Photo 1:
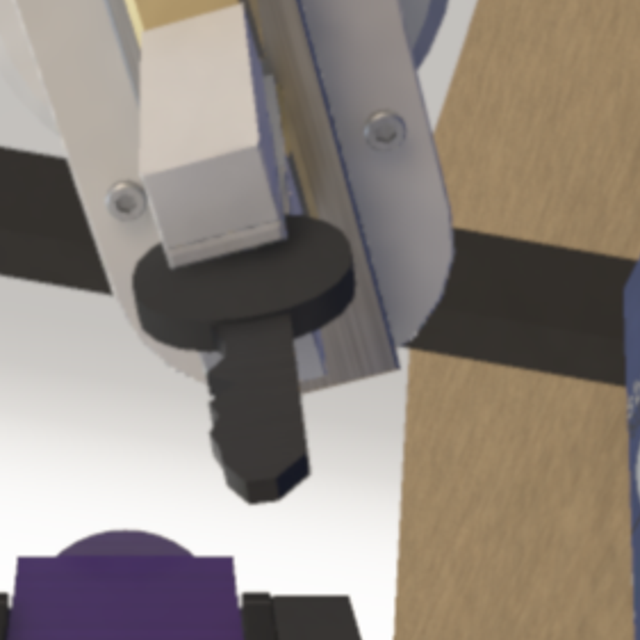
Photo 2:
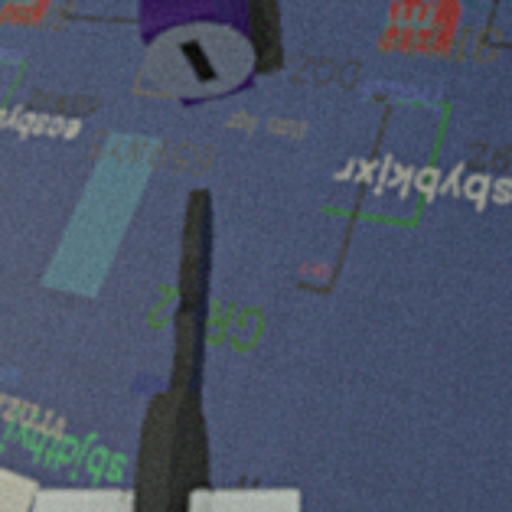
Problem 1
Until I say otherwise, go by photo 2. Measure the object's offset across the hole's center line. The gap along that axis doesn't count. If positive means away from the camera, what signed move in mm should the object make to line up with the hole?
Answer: -11 mm
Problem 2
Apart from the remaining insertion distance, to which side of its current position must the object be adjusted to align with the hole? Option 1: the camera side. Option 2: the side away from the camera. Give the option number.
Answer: 1
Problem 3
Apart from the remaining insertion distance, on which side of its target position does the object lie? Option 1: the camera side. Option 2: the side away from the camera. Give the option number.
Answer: 2
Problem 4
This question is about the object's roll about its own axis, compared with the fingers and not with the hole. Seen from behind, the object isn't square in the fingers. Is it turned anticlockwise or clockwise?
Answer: anticlockwise
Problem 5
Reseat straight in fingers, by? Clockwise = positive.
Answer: +7.0°
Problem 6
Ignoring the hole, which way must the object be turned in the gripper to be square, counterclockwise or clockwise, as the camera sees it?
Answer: It must be turned clockwise in the gripper.
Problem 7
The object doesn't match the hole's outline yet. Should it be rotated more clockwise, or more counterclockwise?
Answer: It should be rotated more counterclockwise.
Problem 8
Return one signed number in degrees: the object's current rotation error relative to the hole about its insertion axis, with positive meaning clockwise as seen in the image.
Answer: 9.8
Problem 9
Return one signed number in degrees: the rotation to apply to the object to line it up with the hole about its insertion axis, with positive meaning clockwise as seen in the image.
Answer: -9.8
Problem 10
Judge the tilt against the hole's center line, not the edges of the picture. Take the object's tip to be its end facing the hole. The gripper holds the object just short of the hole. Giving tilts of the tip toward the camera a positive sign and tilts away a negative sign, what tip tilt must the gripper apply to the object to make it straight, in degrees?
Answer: -3.0°
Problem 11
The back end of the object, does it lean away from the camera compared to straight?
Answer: Yes
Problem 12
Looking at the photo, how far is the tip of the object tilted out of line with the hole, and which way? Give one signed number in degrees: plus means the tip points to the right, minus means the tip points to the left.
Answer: 6.7°
